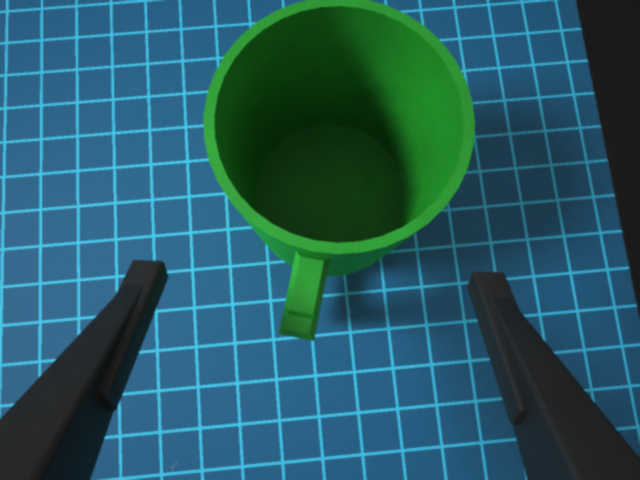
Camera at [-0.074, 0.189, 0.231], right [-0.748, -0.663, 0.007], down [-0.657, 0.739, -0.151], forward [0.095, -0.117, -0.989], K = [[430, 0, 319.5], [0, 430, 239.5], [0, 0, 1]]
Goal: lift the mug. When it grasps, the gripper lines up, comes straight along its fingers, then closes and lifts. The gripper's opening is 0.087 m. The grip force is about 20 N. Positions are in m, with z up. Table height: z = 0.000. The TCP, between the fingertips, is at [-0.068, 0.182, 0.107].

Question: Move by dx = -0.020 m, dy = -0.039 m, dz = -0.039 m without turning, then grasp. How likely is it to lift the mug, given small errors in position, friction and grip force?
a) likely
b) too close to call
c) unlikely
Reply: c

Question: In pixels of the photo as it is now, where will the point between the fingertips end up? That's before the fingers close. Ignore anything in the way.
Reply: [424, 241]

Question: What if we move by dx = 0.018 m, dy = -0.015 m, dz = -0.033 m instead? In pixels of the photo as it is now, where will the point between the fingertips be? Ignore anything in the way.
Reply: [308, 218]

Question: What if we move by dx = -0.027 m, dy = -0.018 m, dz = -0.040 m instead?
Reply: [402, 293]

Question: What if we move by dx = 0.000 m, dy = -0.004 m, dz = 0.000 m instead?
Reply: [326, 265]
